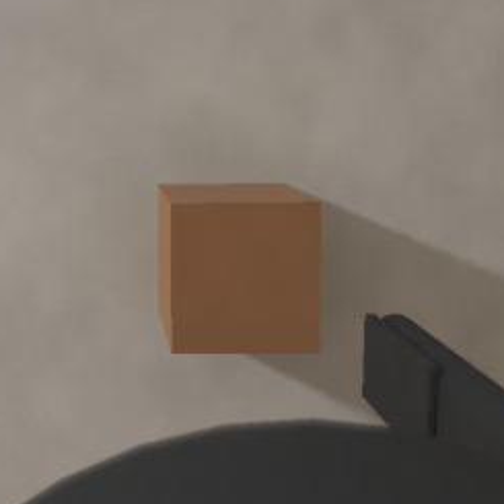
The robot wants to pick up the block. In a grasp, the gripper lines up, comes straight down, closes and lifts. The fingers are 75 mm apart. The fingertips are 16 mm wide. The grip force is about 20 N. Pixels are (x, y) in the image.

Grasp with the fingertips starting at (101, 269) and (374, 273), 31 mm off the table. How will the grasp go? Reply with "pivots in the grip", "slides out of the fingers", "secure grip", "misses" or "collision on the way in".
secure grip
